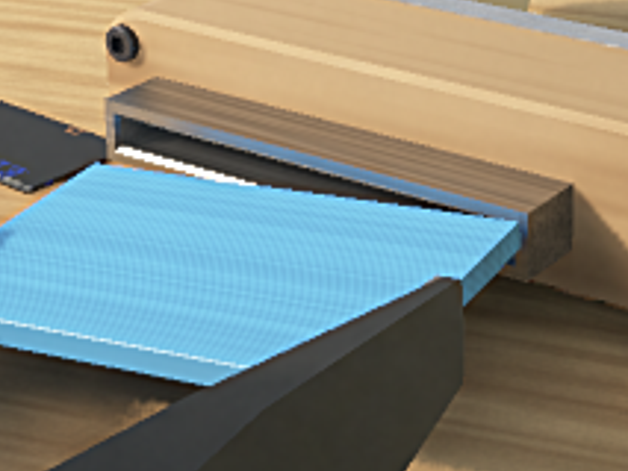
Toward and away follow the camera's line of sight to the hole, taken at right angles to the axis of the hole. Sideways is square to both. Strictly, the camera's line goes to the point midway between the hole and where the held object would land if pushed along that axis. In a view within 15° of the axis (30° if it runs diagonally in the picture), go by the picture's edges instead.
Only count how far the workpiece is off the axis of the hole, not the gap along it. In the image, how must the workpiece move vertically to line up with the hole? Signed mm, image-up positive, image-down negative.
+1.9 mm
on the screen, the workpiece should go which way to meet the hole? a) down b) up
b
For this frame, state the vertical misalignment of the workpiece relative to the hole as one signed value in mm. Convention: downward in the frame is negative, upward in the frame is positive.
-1.9 mm
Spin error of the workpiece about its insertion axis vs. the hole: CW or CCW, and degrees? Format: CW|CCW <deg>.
CCW 4
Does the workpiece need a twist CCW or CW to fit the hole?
It needs a 4° twist CW.
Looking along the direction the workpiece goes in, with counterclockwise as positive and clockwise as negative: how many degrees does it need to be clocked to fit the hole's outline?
-4°
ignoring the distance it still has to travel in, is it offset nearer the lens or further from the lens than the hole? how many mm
nearer the lens, 1.8 mm
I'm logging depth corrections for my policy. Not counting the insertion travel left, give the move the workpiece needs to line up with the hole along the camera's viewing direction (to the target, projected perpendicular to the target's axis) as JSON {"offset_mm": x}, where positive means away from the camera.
{"offset_mm": 1.8}
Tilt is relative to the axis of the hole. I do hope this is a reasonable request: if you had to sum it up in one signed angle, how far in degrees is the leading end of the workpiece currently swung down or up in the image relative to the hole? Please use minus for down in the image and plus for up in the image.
+6°
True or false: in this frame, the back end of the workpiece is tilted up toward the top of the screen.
False
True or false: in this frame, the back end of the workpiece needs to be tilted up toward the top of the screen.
True
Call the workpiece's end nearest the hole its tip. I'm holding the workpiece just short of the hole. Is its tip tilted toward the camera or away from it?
Away from the camera.
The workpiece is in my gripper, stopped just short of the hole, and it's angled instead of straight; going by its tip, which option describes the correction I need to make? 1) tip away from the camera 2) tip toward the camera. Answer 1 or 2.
2
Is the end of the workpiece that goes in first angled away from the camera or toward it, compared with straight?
away
